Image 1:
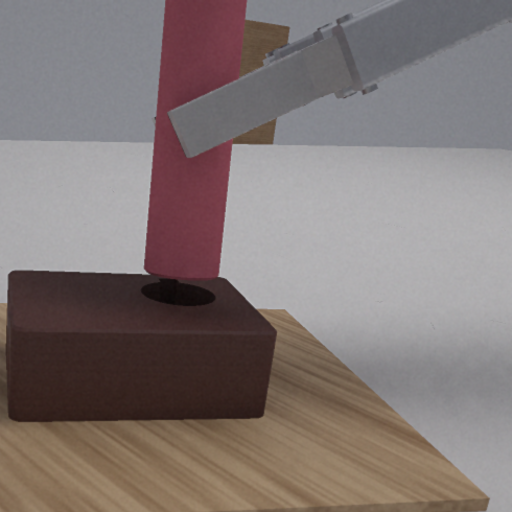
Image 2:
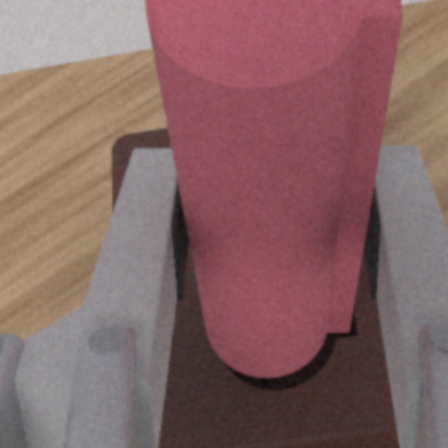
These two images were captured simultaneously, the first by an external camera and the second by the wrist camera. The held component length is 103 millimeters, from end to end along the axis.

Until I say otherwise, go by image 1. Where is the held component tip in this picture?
(181, 274)

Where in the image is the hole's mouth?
(178, 293)

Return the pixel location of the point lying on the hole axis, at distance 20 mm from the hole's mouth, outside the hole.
(184, 235)

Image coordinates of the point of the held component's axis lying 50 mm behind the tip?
(195, 118)

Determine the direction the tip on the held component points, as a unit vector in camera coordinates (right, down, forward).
[-0.09, 0.98, 0.20]

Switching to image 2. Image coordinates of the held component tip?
(266, 319)

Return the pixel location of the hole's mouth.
(276, 331)

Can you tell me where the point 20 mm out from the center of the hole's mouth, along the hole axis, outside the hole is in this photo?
(262, 294)

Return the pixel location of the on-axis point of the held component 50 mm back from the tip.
(262, 207)

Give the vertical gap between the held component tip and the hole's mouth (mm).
7 mm

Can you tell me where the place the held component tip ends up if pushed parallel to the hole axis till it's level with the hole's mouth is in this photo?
(271, 331)

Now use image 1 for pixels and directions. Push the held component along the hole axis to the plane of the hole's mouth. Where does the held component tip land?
(178, 294)

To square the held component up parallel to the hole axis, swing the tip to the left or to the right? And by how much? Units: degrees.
Left, 1.1°

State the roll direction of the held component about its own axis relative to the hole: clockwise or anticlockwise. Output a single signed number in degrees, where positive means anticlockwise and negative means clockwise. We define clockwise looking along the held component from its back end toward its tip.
-5.2

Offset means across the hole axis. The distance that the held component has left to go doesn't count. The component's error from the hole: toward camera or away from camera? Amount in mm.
Toward camera, 1 mm.

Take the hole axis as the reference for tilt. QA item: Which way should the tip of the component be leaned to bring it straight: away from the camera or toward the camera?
The tip should be leaned 7.5° away from the camera.
